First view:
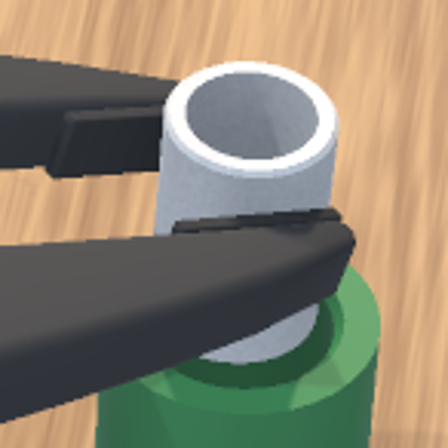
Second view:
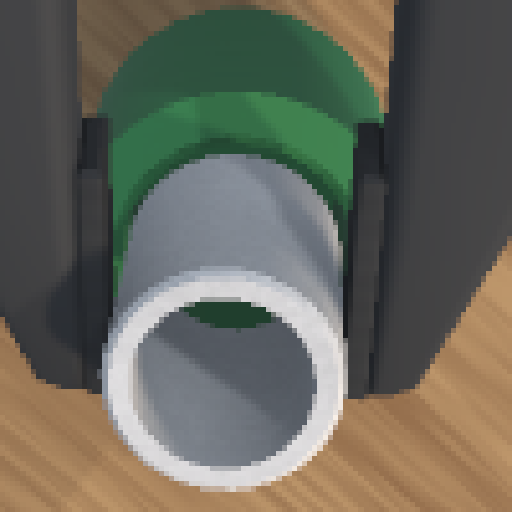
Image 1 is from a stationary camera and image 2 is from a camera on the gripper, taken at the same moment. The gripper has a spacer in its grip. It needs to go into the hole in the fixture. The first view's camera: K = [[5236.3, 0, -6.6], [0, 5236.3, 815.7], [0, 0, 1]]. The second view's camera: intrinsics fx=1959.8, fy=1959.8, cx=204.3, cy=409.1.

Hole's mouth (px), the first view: (240, 318)
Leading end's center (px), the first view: (232, 304)
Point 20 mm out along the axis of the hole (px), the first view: (251, 163)
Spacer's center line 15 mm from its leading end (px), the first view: (244, 190)
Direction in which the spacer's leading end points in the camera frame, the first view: [-0.04, 0.66, 0.75]
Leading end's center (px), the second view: (234, 255)
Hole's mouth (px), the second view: (237, 259)
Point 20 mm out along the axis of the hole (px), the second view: (236, 357)
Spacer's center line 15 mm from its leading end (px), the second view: (227, 330)
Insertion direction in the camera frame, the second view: [0.02, -0.42, 0.91]
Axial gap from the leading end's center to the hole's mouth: 2.7 mm
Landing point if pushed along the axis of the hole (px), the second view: (234, 243)
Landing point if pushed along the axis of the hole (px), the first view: (231, 324)
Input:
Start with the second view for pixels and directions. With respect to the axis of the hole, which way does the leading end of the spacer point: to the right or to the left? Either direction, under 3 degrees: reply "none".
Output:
none
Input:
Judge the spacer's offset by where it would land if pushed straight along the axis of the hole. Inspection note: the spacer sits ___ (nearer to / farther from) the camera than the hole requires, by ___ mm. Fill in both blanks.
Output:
Nearer to, 1.4 mm
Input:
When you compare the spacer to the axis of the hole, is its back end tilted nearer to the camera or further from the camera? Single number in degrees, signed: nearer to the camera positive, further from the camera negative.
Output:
-1
